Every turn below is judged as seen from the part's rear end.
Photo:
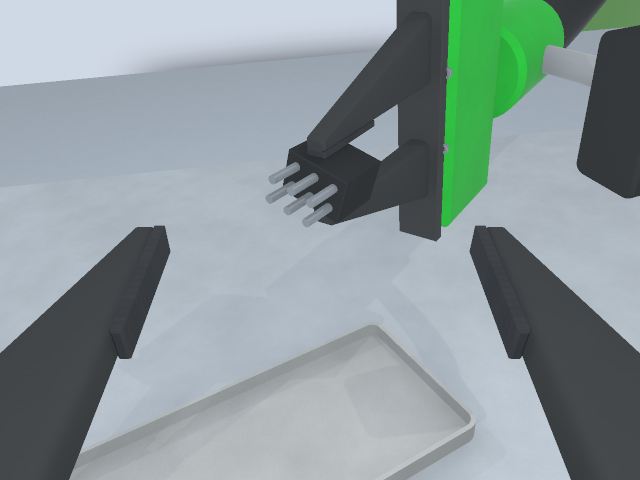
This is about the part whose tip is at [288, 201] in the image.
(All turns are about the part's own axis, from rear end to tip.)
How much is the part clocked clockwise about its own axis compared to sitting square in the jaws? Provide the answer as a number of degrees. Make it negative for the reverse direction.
-17.4
